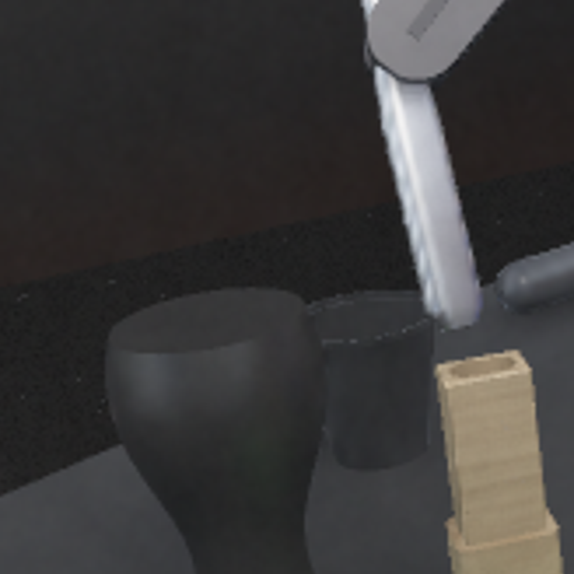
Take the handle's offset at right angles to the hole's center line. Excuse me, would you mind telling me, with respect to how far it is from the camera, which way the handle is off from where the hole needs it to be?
Too near the camera
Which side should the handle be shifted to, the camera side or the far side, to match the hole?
The far side, 5.2 mm.
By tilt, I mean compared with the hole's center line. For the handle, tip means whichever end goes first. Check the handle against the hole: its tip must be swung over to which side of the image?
Left
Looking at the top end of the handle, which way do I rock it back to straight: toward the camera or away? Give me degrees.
Toward the camera, 22°
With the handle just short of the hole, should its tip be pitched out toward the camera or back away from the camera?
Back away from the camera
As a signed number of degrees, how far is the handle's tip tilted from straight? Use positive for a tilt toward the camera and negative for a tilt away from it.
+22°
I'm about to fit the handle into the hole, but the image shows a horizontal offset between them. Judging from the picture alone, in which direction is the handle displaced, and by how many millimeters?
Left, 3.5 mm.
